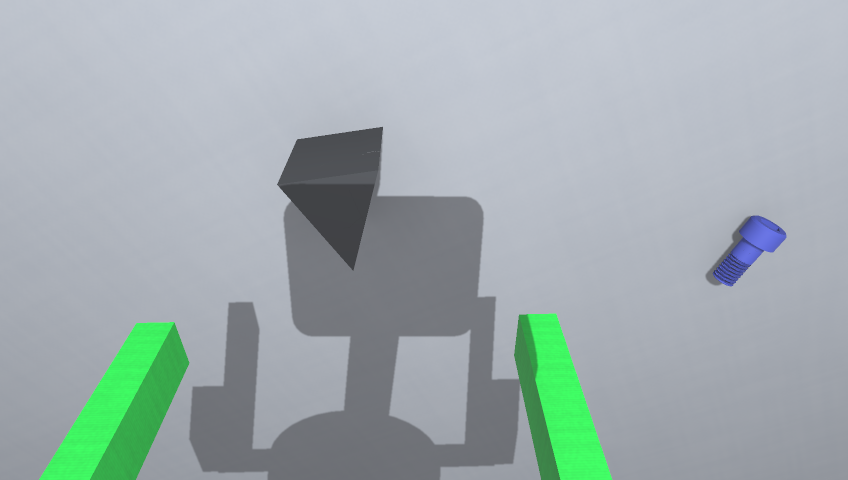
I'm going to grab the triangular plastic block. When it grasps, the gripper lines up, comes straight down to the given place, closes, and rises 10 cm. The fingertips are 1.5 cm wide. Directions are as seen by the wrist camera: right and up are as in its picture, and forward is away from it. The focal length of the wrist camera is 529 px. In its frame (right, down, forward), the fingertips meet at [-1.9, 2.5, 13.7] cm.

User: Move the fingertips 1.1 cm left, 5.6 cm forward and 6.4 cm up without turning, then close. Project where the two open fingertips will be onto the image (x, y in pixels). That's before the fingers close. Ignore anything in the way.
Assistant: [224, 135] and [459, 131]

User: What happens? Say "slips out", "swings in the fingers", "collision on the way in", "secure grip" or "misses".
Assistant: secure grip

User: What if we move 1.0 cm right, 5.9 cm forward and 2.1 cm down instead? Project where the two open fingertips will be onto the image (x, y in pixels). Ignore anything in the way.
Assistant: [282, 366] and [513, 361]

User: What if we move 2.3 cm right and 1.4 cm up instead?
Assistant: [274, 286] and [605, 279]

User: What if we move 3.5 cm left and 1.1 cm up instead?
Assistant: [48, 298] and [381, 290]

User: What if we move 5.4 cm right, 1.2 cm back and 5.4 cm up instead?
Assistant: [391, 121] and [754, 114]
